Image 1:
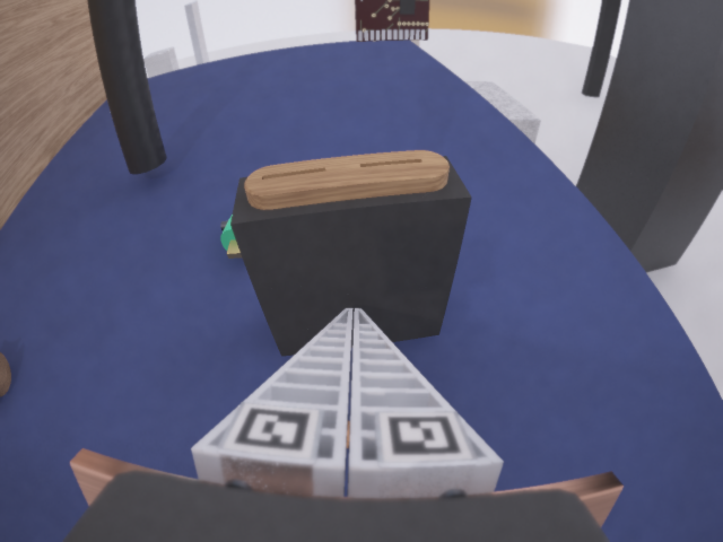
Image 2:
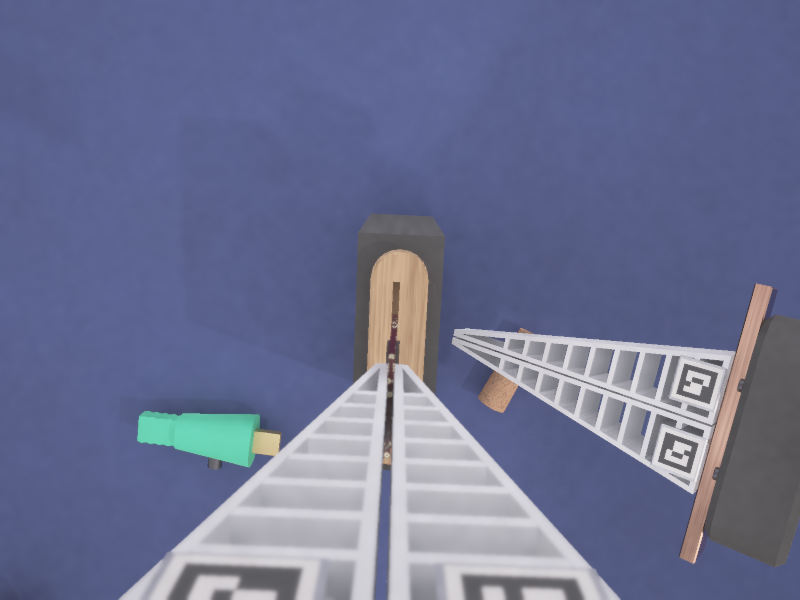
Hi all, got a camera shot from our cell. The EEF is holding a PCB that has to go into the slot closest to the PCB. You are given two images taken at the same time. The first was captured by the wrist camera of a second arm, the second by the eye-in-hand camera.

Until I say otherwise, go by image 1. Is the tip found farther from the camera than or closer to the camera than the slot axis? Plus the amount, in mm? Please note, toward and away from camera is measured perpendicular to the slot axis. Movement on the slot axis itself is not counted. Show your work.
Image 1: tip at (392, 40), slot at (391, 162)
Image 2: tip at (393, 354), slot at (395, 315)
Let g be the gap along the axis, d the offset away from image 1's camera, and s the offset to the right in image 1
s ≈ -0.3 mm
In image 1 it looks 44.6 mm out along the axis: 0.85 g + 0.52 d = 44.6
In image 2 it looks 0.1 mm across the axis (right is positive): -0.98 d + 0.21 s = 0.1
Solving: g = 52.6 mm, d = -0.2 mm
Answer: 0.2 mm closer

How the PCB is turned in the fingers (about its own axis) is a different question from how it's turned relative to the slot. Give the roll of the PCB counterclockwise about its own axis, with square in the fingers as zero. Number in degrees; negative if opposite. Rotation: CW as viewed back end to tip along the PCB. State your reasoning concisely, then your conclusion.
Across its tip, its midline runs from (356, 41) to (427, 40)
Square in the fingers, that would run from (356, 41) to (427, 40)
So it's rolled about 0°
Answer: 0
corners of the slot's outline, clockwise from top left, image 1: (359, 164), (421, 159), (422, 162), (360, 167)
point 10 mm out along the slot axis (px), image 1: (392, 142)
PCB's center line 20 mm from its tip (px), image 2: (391, 374)
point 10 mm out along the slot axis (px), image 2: (394, 321)
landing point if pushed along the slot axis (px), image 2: (395, 316)
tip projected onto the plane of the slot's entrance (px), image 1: (390, 163)

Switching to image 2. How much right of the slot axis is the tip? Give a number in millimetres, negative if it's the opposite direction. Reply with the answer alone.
0.1

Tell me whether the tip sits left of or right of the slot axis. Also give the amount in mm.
0.1 mm right
